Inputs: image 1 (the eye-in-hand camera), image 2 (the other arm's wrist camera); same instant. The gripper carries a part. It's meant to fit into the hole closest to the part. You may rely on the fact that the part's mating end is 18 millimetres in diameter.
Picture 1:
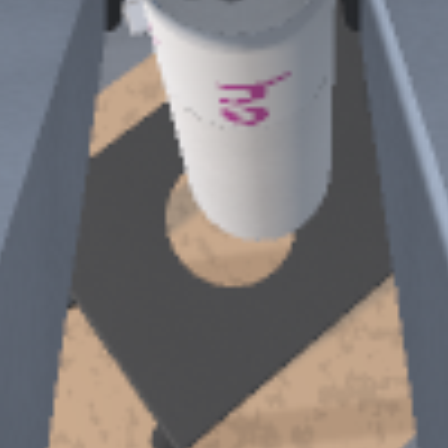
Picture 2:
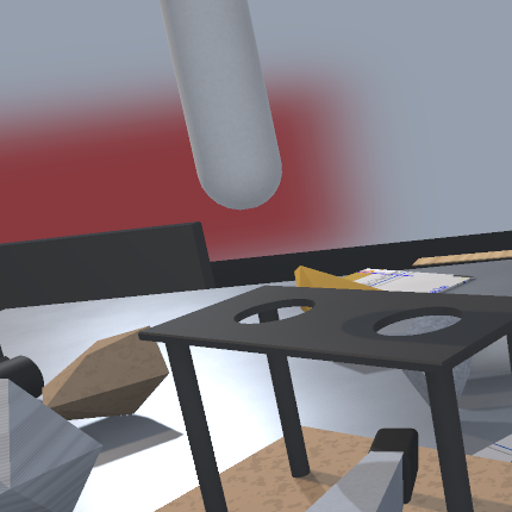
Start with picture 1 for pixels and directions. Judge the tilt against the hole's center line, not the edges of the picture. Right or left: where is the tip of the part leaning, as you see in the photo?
right
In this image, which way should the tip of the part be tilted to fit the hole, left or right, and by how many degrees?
Left, 8 degrees
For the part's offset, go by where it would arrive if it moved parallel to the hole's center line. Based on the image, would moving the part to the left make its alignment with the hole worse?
No
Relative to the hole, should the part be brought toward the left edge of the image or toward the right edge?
It should be brought toward the left edge.
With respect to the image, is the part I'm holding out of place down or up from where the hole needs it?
down
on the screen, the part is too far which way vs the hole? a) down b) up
a
